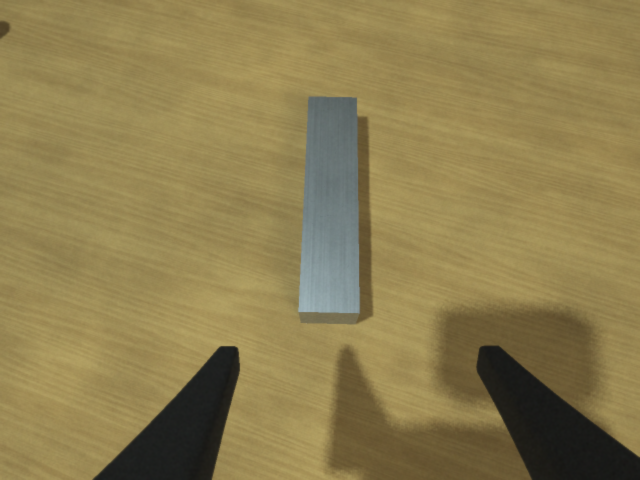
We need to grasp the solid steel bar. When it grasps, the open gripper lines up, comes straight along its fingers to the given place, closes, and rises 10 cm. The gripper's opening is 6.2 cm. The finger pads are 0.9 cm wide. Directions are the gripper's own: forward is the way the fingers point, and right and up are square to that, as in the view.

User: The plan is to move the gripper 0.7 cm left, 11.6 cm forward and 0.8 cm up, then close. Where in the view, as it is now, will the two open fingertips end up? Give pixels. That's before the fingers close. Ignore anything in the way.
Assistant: [264, 200] and [386, 199]

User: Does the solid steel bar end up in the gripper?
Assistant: Yes
